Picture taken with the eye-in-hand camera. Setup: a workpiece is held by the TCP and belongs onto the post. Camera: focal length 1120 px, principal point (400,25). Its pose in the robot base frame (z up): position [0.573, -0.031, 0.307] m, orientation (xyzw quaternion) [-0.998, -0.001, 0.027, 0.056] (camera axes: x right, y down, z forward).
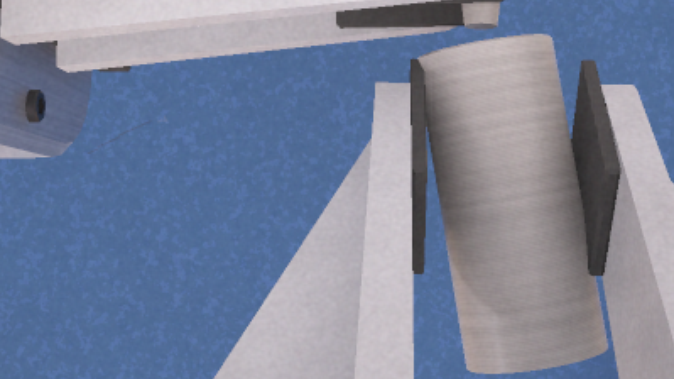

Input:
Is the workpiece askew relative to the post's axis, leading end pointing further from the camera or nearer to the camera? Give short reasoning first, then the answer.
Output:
If it were straight, the workpiece would be seen about 80° from end-on
It's seen about 84° from end-on
Its rear end leans 84 - 80 = 4° further from the camera, so its leading end points nearer to the camera
=> Nearer

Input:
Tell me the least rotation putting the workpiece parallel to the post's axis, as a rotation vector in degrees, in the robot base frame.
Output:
[-3, -1, -9]

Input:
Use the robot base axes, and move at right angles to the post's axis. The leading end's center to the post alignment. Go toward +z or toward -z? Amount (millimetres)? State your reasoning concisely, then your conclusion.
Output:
Move to the right ≈ -0.3 mm, along [1.00, 0.00, 0.02]
Move further from the camera ≈ -2.0 mm, along [0.02, -0.08, -1.00]
z: -0.3 × 0.02 + -2.0 × -1.0 = 2.0 mm
=> 2.0 mm +z

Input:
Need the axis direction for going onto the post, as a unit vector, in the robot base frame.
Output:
[0.00, 1.00, -0.08]

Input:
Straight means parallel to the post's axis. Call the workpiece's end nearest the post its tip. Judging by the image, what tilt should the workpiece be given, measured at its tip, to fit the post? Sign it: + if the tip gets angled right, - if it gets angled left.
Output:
9°

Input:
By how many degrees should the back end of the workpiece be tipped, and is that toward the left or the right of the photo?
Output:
9°, toward the left.

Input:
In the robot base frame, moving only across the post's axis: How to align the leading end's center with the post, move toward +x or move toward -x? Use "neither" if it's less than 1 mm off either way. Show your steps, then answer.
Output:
Move to the right ≈ -0.3 mm, along [1.00, 0.00, 0.02]
Move further from the camera ≈ -2.0 mm, along [0.02, -0.08, -1.00]
x: -0.3 × 1.0 + -2.0 × 0.02 = -0.3 mm
=> neither
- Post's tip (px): (480,26)
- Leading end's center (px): (483,47)
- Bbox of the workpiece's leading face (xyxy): [416, 33, 551, 61]
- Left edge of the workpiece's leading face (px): (416,59)
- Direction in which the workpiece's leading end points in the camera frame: [-0.16, -0.98, 0.14]
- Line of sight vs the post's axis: 79°
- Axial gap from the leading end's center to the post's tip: 2.6 mm
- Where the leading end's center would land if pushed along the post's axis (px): (483,29)
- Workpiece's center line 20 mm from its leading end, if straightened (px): (484,195)
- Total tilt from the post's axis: 10°
